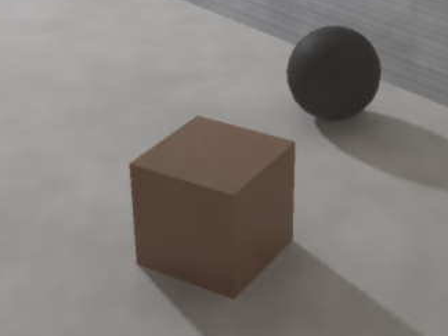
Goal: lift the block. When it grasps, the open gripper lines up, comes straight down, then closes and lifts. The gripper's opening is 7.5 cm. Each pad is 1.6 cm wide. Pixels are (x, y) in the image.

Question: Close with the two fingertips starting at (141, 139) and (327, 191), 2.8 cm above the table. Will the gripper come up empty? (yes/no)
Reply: no
